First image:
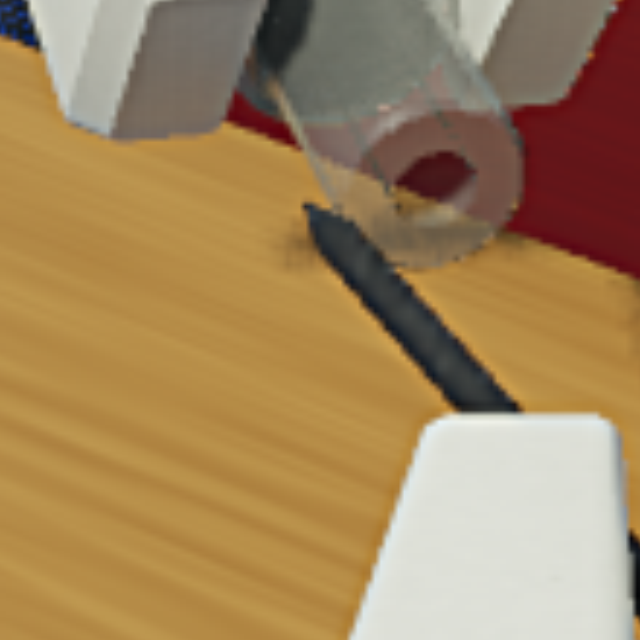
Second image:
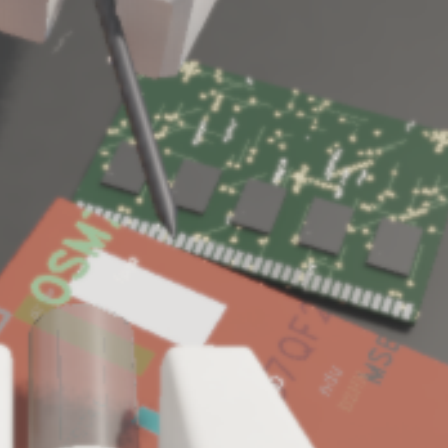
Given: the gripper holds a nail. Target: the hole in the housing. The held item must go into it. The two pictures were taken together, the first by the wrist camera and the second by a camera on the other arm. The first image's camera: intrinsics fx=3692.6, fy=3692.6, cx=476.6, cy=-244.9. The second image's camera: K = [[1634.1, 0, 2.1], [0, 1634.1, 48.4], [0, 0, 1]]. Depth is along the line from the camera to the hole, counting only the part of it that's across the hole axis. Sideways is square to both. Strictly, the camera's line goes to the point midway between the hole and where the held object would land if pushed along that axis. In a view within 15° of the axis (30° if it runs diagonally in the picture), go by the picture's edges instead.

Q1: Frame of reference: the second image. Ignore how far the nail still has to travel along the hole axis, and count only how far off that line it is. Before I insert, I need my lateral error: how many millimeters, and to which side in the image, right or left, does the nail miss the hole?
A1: 8.2 mm, right

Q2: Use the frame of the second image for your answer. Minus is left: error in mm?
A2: 8.2 mm

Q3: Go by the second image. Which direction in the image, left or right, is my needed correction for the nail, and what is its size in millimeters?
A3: Left, 8.2 mm

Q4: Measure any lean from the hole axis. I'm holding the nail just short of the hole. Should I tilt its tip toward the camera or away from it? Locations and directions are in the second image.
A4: Toward the camera.

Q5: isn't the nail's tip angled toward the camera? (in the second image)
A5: no

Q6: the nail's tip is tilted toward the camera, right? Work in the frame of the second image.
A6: no

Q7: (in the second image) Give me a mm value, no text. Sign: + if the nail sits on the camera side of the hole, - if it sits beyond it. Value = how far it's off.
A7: 3.5

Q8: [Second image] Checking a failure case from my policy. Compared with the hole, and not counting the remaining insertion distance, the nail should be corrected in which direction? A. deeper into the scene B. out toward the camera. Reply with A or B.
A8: A

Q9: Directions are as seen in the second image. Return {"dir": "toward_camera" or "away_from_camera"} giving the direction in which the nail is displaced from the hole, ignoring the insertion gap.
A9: {"dir": "toward_camera"}

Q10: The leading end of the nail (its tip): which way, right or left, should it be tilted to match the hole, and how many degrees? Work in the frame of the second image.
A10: Left, 9°

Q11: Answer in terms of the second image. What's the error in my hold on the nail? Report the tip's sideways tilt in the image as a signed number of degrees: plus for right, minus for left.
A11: 9°
